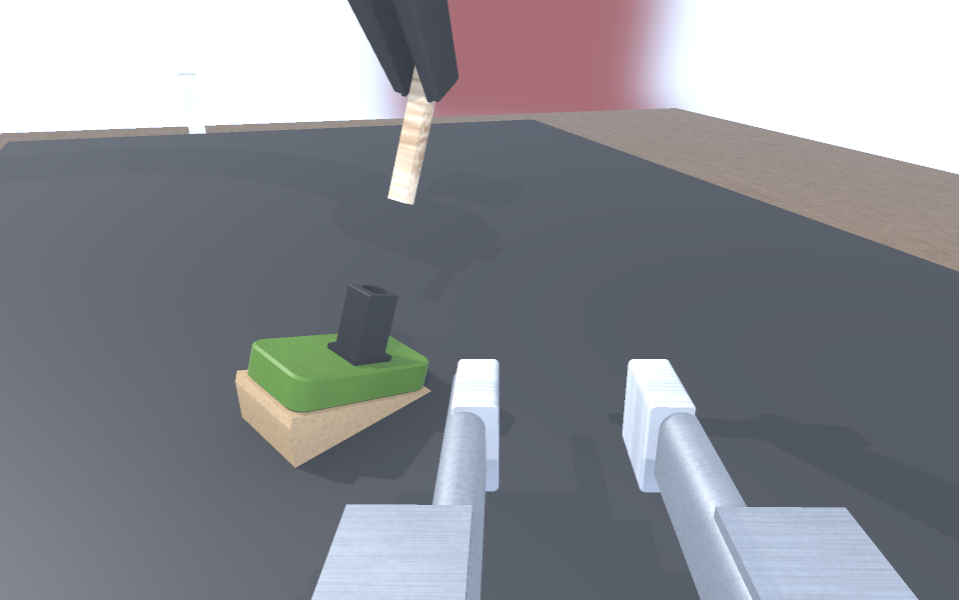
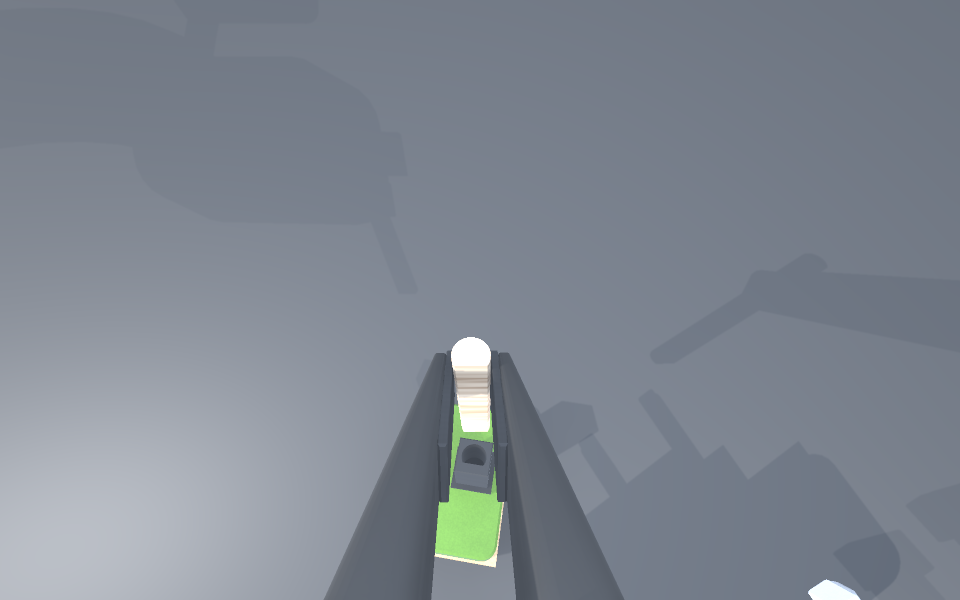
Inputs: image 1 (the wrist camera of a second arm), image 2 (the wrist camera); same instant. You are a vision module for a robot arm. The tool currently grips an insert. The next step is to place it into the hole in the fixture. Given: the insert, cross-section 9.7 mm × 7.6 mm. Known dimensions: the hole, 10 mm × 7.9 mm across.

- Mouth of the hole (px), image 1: [373, 289]
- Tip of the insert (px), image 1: [400, 201]
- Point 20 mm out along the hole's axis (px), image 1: [385, 238]
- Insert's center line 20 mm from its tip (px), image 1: [412, 147]
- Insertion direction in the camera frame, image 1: [-0.26, 0.94, 0.22]
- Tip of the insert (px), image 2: [475, 423]
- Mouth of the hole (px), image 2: [474, 456]
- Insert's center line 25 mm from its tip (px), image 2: [474, 399]
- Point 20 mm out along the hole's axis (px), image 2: [474, 444]
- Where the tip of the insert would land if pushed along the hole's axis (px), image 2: [475, 448]
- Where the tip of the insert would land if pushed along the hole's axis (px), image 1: [380, 289]
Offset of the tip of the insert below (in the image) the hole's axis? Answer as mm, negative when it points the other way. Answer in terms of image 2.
-3
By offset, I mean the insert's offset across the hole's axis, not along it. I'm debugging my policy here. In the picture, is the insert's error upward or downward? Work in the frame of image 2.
Upward
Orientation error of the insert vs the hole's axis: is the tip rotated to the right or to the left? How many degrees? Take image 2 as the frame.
Right, 1°
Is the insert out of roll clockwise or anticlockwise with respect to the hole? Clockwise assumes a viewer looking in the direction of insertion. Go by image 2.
Anticlockwise
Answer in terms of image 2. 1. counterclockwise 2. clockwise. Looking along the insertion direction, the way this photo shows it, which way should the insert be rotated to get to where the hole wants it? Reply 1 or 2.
2
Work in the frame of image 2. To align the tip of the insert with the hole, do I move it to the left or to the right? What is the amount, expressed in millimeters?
Left, 1 mm
